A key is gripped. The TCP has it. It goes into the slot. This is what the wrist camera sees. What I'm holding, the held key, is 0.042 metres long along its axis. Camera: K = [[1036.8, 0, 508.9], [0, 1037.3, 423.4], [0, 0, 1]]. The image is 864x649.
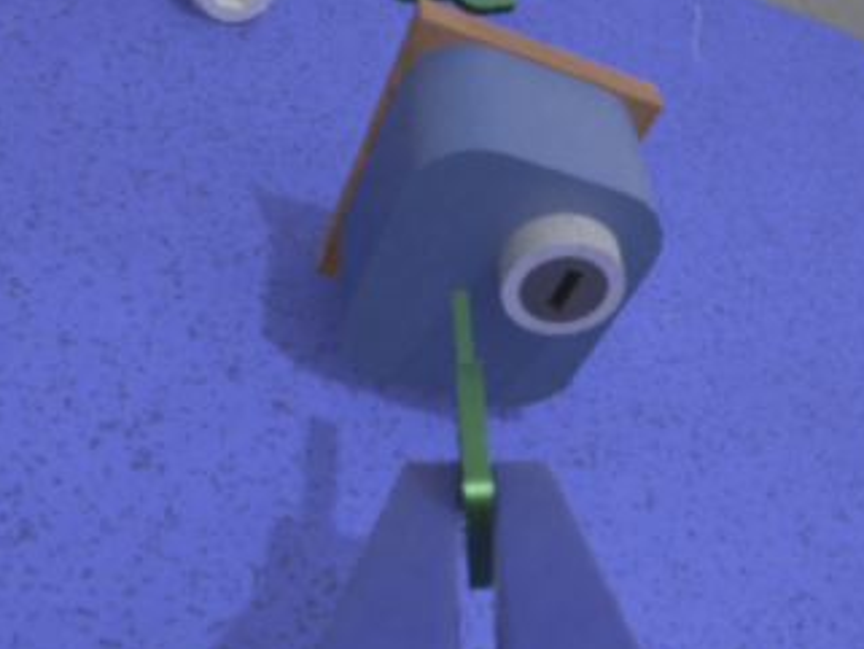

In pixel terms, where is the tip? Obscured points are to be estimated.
(459, 296)
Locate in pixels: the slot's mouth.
(563, 290)
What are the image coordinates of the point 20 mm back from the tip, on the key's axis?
(468, 406)
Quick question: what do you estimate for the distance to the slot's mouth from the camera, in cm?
15.6 cm
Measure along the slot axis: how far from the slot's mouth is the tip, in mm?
7.5 mm
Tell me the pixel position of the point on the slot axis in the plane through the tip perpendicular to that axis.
(569, 326)
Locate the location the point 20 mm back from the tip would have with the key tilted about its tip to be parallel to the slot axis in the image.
(468, 406)
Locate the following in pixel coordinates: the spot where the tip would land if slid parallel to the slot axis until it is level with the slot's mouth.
(456, 260)
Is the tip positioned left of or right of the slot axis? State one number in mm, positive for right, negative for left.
-15.0
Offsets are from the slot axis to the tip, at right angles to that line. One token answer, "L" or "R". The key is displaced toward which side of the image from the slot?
L
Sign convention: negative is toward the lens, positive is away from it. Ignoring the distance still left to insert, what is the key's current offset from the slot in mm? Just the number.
-8.7
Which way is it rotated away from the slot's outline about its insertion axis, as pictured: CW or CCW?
CCW
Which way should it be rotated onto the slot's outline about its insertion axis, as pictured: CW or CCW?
CW
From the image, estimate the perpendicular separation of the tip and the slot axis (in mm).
17.3
